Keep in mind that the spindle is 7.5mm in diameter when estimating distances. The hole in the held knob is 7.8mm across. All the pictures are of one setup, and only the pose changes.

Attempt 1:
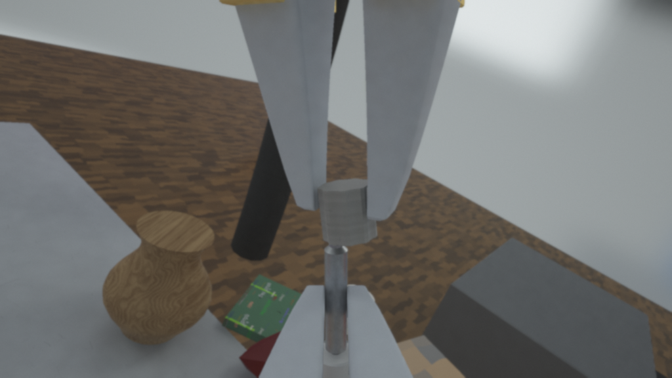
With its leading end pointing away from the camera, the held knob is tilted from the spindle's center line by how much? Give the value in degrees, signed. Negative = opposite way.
-4.6
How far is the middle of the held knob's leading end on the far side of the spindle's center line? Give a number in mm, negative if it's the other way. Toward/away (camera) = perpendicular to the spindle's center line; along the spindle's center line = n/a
-1.1
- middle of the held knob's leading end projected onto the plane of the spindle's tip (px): (350,246)

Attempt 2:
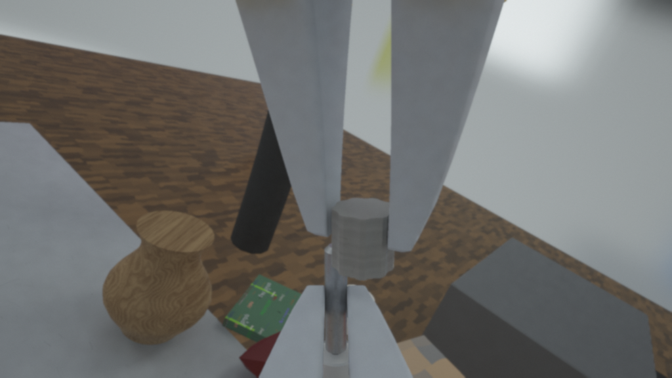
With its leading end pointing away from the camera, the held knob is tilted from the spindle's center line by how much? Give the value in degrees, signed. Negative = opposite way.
0.0
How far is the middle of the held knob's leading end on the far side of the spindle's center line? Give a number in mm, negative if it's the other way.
-17.8
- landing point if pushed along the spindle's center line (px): (362,272)

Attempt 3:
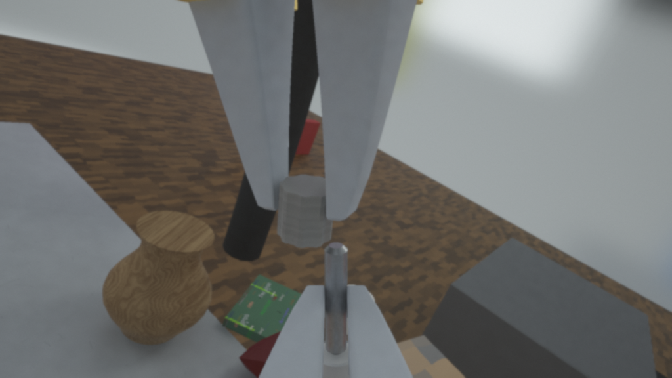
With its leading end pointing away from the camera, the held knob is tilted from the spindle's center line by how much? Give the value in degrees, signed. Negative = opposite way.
6.2
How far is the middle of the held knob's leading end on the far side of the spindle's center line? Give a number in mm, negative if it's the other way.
-0.5
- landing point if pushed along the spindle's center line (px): (304,246)

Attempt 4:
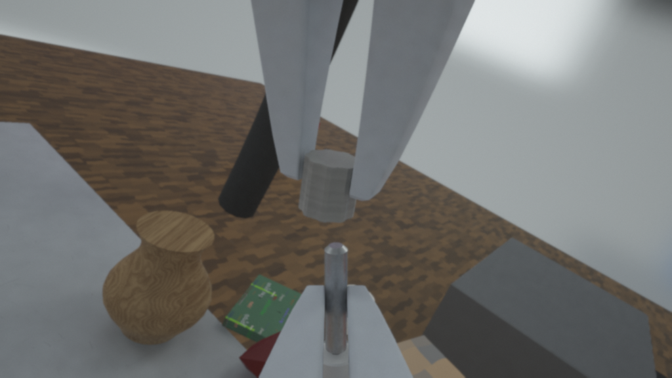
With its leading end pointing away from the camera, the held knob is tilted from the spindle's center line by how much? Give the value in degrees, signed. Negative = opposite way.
4.5
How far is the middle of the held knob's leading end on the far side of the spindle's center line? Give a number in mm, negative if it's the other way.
-2.1
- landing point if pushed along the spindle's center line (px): (326,248)

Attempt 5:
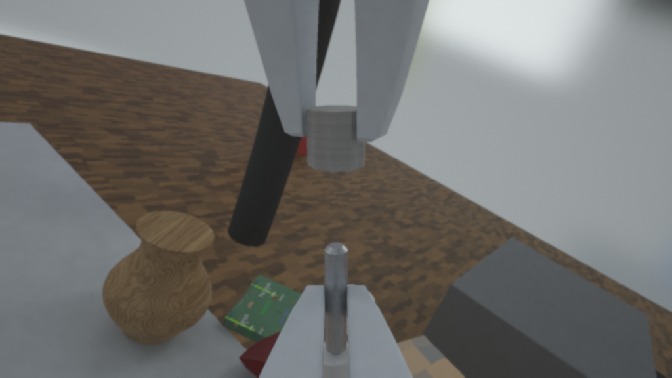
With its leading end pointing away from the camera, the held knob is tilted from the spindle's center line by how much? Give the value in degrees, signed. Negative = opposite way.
0.0
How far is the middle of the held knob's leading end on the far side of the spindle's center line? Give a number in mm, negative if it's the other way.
0.0
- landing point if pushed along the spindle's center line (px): (335,245)

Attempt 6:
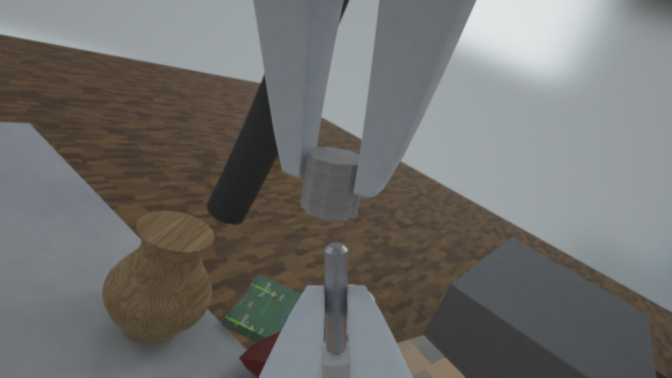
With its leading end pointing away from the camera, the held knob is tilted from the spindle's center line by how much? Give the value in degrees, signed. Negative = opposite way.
3.3
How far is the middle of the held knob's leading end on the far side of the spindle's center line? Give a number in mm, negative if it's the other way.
-4.1
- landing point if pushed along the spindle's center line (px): (328,251)

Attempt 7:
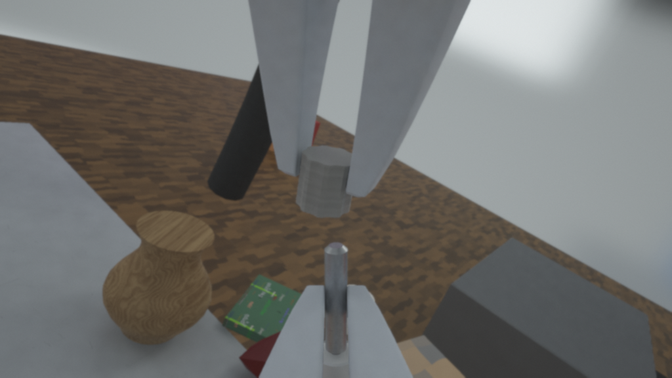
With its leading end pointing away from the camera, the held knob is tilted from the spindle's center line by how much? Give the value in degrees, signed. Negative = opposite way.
7.3
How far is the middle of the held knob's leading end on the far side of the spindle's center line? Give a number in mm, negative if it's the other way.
2.0
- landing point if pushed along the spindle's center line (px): (323,242)

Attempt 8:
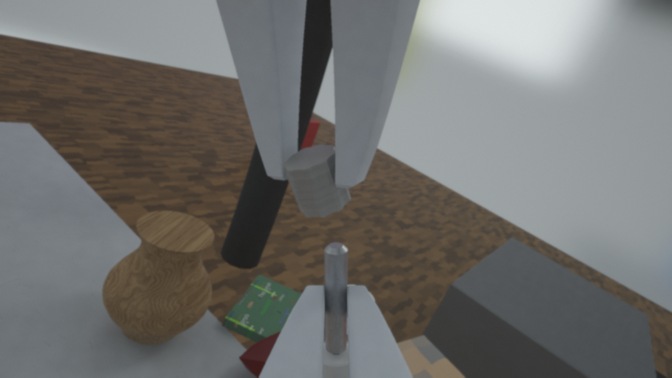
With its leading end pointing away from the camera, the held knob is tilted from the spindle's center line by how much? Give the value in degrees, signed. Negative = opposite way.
10.3
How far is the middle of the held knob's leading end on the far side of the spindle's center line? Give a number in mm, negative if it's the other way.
4.8
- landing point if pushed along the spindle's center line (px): (326,239)
